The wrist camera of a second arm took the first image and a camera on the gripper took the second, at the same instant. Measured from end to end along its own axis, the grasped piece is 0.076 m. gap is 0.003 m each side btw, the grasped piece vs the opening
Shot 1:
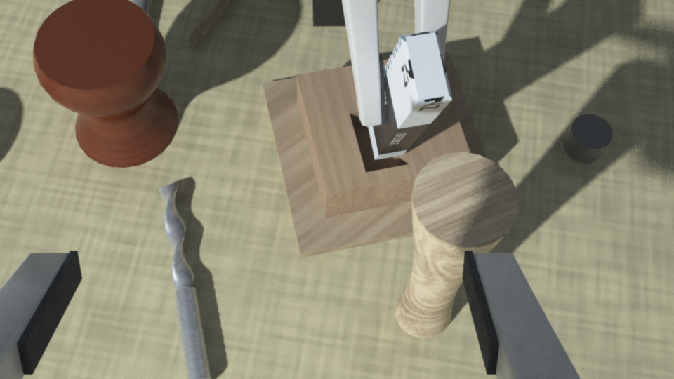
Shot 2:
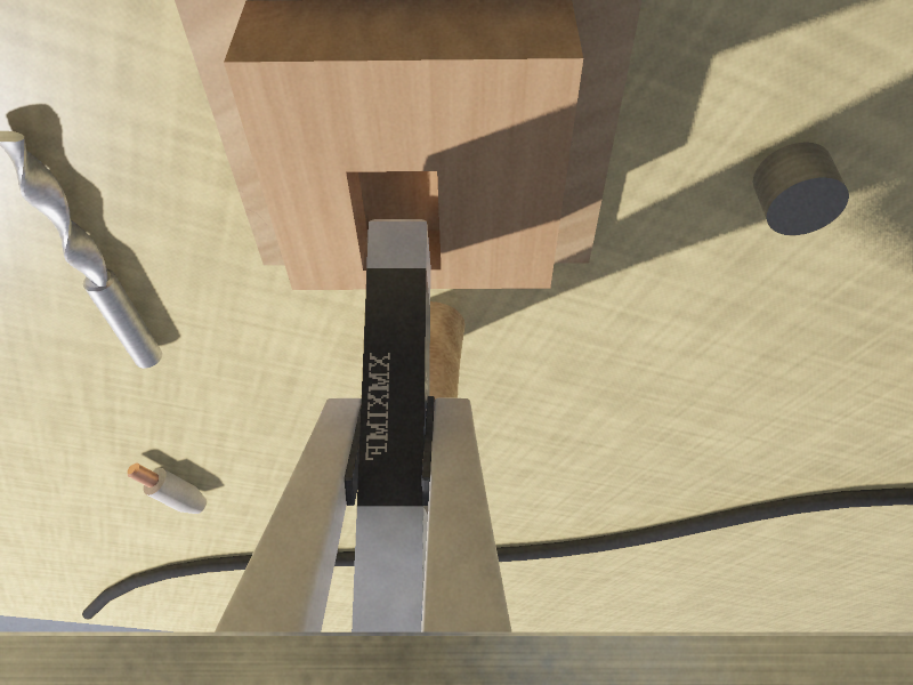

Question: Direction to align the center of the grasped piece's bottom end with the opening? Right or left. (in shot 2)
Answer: Left

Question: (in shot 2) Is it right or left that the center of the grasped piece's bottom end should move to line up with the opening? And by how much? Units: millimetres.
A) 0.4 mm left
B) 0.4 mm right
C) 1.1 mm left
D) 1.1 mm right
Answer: C

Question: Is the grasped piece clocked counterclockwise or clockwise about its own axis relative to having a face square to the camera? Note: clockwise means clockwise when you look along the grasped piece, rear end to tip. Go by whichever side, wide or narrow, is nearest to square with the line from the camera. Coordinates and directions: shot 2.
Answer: Counterclockwise

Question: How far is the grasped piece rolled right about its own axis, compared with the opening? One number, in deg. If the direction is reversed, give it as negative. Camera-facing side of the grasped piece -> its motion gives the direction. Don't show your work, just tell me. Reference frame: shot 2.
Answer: 0.7

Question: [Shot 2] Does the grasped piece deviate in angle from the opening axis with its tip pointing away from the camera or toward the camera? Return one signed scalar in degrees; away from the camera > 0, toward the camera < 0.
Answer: -18.9

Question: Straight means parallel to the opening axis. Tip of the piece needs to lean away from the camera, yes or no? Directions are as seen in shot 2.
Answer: Yes

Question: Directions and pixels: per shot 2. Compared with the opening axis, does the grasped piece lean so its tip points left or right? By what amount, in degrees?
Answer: Left, 2.2°

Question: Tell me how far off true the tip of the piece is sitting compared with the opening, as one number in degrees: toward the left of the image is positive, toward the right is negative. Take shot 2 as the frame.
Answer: 2.2°
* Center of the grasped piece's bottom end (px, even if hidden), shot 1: (382, 131)
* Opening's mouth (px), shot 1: (378, 138)
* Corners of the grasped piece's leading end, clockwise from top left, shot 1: (367, 110), (389, 106), (398, 153), (376, 157)
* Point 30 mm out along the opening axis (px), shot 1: (385, 90)
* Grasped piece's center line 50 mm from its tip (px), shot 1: (408, 93)
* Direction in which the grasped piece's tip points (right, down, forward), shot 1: [-0.09, 0.15, 0.98]
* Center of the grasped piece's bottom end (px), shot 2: (402, 241)
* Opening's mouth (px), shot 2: (397, 224)
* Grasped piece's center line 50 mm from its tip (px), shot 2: (395, 521)
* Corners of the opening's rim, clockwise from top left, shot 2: (345, 171), (437, 171), (441, 269), (362, 270)
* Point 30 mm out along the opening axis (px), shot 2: (387, 353)
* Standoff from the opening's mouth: 4.3 mm
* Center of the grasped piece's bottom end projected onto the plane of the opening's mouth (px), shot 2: (403, 225)
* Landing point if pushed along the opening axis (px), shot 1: (381, 138)

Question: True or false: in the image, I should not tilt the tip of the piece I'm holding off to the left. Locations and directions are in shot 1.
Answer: True

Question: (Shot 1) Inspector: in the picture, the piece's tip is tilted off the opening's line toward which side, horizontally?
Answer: Left
